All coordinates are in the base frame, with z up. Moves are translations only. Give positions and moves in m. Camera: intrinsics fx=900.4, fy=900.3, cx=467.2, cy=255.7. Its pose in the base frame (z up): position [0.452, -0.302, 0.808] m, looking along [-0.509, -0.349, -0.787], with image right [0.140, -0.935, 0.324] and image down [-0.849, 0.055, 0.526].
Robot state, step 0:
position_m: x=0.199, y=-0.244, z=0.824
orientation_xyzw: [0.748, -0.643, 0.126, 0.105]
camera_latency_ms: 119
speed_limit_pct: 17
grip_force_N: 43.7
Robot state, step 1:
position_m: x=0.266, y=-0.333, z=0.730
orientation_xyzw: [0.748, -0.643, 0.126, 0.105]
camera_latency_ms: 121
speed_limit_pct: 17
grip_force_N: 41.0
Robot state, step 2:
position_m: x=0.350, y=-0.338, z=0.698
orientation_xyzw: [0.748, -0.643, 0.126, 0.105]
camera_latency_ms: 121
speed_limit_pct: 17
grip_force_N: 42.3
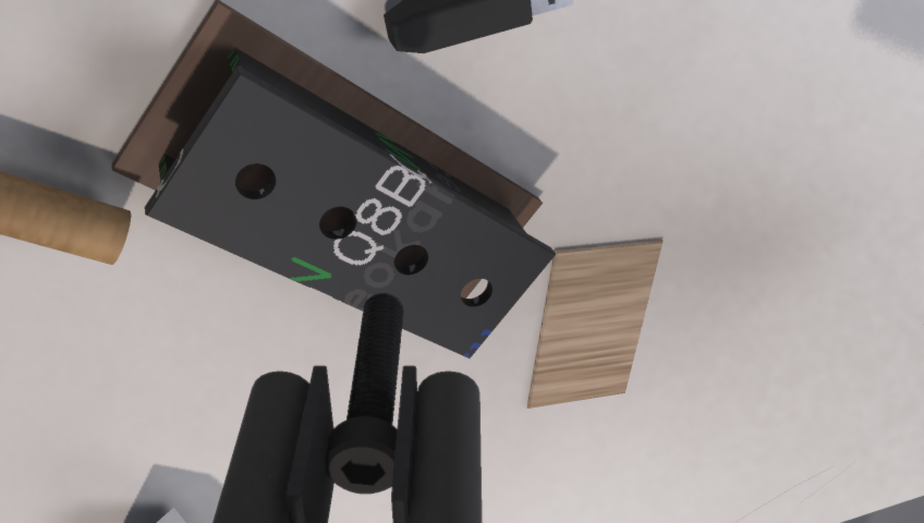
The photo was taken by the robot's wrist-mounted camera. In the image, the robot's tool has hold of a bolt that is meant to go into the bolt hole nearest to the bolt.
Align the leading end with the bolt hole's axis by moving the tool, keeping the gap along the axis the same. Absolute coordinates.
x=0.344, y=-0.339, z=0.698
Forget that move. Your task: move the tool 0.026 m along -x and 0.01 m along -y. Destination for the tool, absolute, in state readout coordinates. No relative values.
x=0.324, y=-0.348, z=0.698
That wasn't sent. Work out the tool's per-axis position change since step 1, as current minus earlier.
x=0.084, y=-0.005, z=-0.032
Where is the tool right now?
x=0.350, y=-0.338, z=0.698
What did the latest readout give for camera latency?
121 ms
